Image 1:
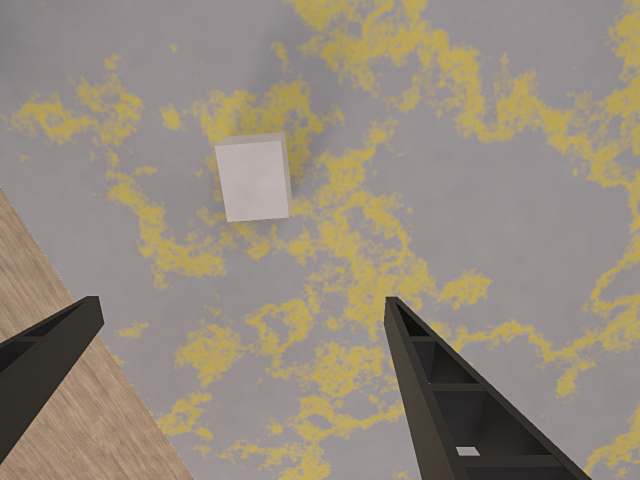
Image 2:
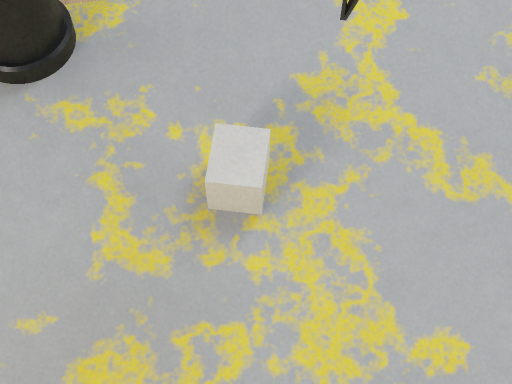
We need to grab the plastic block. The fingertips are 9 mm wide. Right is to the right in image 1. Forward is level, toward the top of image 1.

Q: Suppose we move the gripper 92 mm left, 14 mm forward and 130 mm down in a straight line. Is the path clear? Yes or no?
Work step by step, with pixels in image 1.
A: Path of the gripper's tip: (243, 310) to (113, 166)
Height above the table: 207 mm to 76 mm
Nothing is in the way.
Answer: Yes
